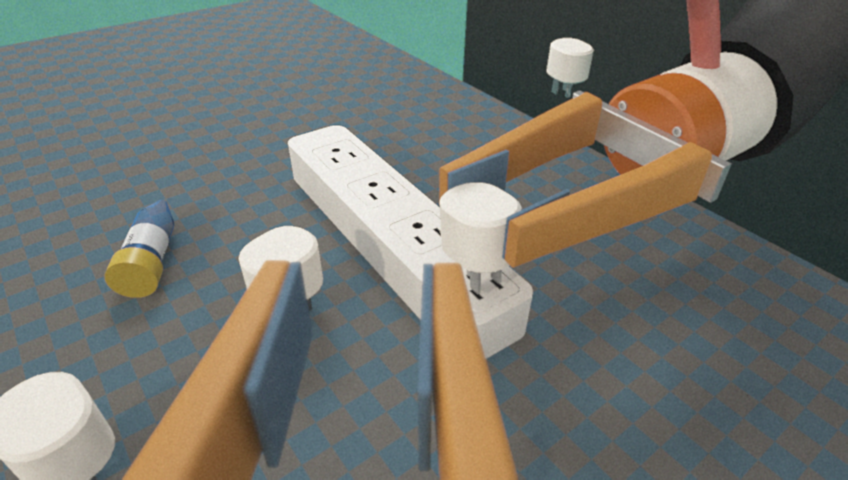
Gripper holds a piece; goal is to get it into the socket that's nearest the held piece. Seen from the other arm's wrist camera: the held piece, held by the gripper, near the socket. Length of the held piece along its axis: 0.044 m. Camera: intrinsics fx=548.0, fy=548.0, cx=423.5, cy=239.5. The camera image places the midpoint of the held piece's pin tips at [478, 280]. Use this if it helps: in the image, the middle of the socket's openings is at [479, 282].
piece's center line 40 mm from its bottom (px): [479, 209]
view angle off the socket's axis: 46°
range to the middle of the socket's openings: 27.0 cm
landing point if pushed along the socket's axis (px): [478, 283]
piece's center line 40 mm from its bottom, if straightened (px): [485, 214]
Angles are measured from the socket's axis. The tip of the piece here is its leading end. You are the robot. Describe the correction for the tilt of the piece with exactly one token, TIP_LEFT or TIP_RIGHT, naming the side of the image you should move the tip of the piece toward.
TIP_LEFT
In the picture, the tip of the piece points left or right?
right
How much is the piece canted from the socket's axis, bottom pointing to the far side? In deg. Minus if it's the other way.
-4
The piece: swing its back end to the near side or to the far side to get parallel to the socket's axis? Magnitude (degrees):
near side, 4°
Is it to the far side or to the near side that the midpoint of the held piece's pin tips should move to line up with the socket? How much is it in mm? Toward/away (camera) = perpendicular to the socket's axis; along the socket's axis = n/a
far side, 0.6 mm
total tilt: 6°
